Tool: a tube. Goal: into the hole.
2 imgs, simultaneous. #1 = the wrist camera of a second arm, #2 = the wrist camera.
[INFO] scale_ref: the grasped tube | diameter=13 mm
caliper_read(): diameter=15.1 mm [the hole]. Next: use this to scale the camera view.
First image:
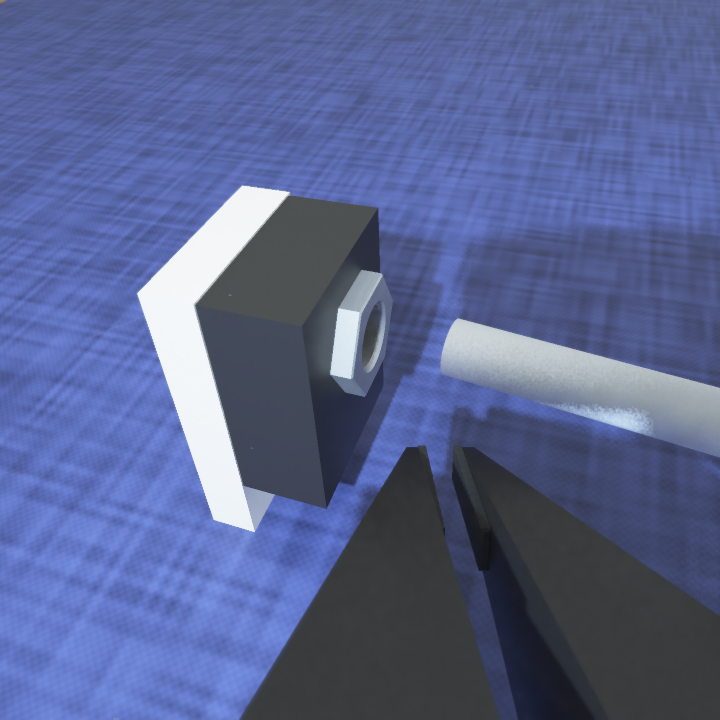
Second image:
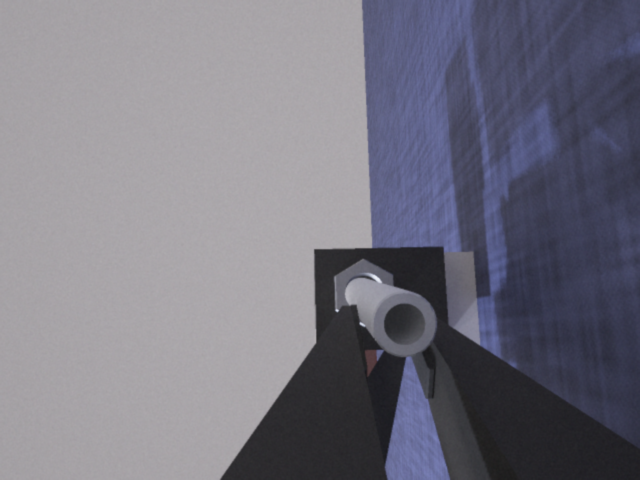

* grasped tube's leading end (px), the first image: (451, 346)
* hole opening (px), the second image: (364, 292)
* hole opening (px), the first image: (374, 336)
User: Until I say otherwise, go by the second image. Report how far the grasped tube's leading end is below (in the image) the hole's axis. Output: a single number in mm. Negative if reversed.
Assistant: 2
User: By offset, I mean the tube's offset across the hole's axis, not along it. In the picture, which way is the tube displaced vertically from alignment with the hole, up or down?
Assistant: Down
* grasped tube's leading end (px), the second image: (361, 293)
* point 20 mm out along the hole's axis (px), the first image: (456, 353)
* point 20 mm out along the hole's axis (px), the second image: (369, 289)
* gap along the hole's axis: 19 mm
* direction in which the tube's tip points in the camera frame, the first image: [-0.89, -0.27, 0.36]
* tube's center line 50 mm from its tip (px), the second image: (374, 303)
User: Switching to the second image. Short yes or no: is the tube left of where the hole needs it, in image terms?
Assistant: Yes
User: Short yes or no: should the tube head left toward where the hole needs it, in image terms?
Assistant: No
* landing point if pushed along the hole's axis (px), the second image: (357, 296)
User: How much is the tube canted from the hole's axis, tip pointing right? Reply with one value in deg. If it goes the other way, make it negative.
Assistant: 0
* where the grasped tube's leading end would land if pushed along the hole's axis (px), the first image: (371, 331)
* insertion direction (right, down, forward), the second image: [0.00, 0.17, 0.99]
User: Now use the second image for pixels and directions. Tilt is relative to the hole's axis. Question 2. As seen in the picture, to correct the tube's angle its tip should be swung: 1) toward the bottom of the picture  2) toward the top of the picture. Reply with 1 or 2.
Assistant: 1
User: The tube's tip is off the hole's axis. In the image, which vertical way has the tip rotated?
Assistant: Up
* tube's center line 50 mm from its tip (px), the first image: (688, 413)
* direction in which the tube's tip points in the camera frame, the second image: [0.00, 0.05, 1.00]
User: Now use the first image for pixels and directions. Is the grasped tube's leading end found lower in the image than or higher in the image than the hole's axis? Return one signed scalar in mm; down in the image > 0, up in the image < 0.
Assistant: -1
